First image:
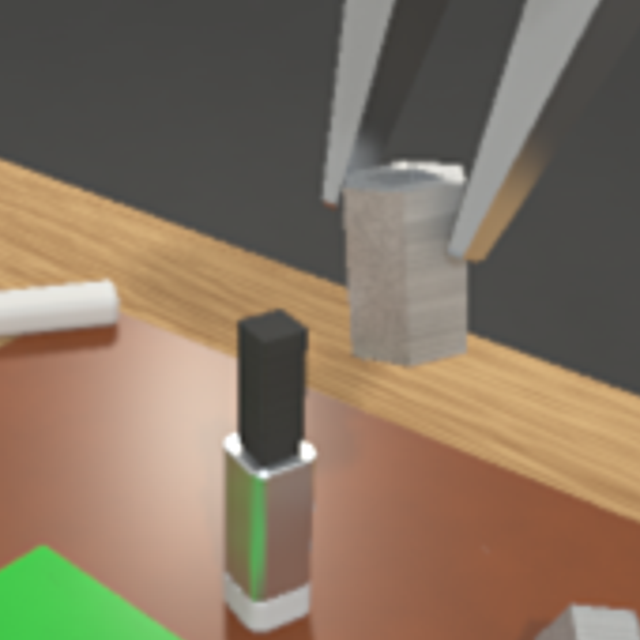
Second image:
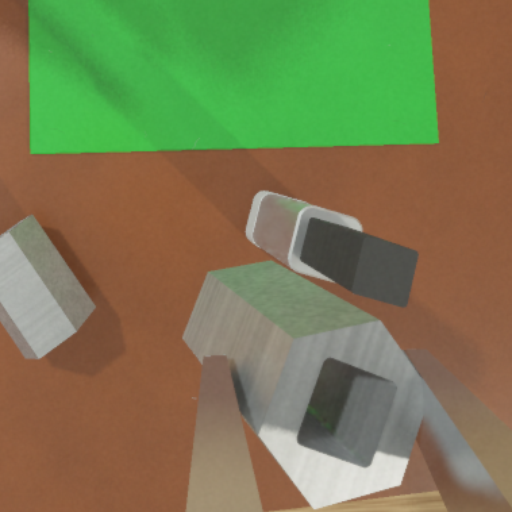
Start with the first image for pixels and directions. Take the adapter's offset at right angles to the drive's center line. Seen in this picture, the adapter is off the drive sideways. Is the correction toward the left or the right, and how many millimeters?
Toward the left, 31.1 mm
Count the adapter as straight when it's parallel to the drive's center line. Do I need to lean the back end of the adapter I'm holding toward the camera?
Yes.
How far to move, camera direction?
11.8 mm away from the camera.
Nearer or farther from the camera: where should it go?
farther
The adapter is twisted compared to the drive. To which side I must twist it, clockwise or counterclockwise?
Counterclockwise
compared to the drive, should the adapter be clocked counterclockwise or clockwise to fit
counterclockwise
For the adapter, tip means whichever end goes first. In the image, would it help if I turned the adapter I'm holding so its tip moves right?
No
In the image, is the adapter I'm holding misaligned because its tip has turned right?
Yes
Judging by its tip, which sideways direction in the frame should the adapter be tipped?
Left
